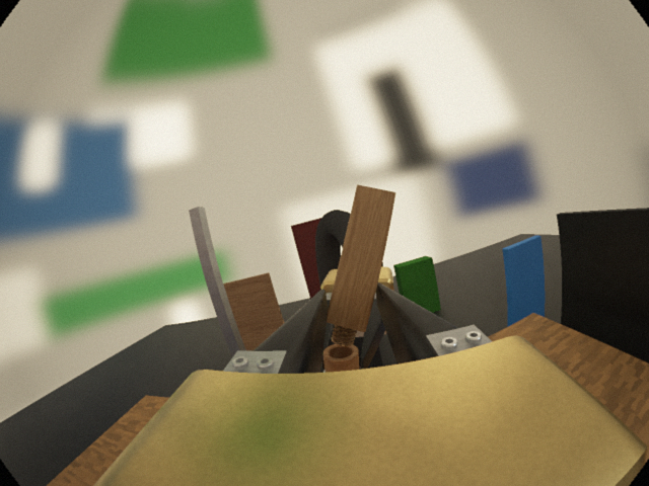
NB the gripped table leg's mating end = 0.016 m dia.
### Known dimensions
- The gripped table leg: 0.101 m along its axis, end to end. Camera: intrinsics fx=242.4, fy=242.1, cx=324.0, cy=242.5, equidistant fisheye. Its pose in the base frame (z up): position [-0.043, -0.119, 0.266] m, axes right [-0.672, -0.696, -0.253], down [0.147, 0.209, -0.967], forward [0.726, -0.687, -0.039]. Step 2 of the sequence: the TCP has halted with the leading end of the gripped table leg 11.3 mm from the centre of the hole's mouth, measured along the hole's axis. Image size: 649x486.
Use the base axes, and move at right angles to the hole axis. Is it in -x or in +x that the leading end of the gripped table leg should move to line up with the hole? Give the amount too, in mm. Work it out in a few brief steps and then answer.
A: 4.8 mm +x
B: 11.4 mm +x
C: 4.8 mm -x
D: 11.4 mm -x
Move right ≈ -1.7 mm, along [-0.70, -0.69, -0.16]
Move away from the camera ≈ 5.2 mm, along [0.69, -0.72, 0.05]
x: -1.7 × -0.7 + 5.2 × 0.69 = 4.8 mm
=> A

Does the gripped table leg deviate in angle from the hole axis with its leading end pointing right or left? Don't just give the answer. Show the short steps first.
Leading end at x=342, y=341
50 mm back along its center line: x=359, y=271
If it were straight, that would be at x=335, y=270
The difference has a component of 24.0 px right
At about 1.61 px/mm, that's 24.0 / 1.61 = 14.9 mm
Its rear end leans asin(14.9 / 50) = 17° that way, so its leading end points left
=> Left

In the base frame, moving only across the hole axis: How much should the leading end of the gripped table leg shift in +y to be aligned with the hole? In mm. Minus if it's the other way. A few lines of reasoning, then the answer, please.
Move right ≈ -1.7 mm, along [-0.70, -0.69, -0.16]
Move away from the camera ≈ 5.2 mm, along [0.69, -0.72, 0.05]
y: -1.7 × -0.69 + 5.2 × -0.72 = -2.6 mm
=> -2.6

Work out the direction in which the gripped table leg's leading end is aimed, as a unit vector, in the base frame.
[0.34, 0.29, -0.90]

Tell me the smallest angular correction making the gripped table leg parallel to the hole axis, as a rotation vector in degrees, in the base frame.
[-13, 12, -1]

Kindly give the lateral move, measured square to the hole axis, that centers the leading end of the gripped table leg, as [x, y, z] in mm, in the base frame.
[4.8, -2.6, 0.5]
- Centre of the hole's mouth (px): x=340, y=351
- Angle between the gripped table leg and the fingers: 93°
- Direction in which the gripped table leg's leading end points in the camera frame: [-0.20, 0.98, 0.09]
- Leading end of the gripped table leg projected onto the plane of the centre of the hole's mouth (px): x=343, y=355
